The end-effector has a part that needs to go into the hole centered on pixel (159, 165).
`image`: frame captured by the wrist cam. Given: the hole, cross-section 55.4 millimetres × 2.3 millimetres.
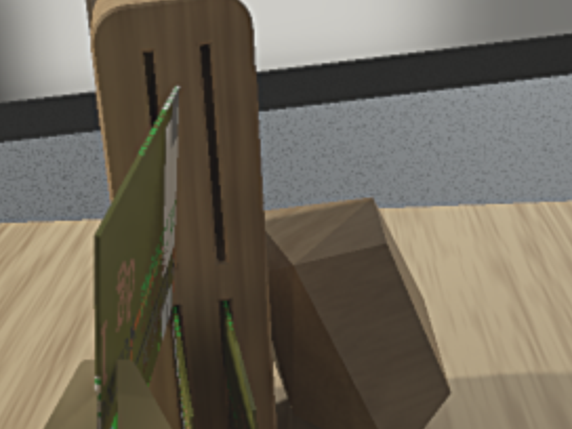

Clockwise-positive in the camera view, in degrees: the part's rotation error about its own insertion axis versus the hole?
7.0°
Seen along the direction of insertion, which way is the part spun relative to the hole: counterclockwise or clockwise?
It's spun clockwise.
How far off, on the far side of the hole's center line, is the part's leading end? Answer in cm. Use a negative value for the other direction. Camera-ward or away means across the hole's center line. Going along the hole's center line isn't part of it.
0.45
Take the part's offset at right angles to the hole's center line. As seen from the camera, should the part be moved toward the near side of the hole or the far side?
near
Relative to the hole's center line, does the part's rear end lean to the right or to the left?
Left
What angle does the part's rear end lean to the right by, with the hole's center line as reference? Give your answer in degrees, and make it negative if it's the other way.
-11.3
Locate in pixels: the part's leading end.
(173, 201)
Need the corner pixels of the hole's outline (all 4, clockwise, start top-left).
(143, 53), (152, 52), (174, 267), (166, 268)
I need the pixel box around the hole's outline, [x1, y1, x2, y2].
[143, 52, 174, 268]
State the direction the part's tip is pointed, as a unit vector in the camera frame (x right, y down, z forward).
[0.20, -0.41, 0.89]
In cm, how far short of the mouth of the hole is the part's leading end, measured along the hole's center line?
1.49 cm
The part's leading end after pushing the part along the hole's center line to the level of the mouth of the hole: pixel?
(169, 181)
